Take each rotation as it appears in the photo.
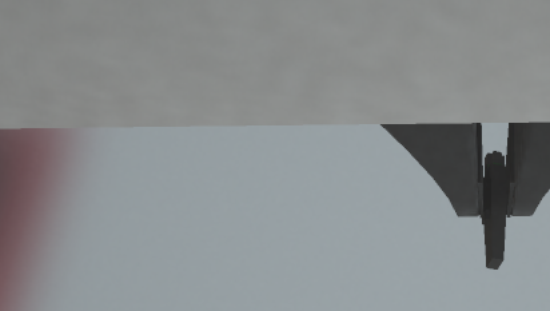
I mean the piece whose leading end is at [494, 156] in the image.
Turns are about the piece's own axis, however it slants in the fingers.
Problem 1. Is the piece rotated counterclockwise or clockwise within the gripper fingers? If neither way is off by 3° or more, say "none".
clockwise

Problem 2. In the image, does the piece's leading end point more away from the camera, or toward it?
away

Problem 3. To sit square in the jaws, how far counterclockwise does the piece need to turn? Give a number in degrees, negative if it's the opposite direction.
17
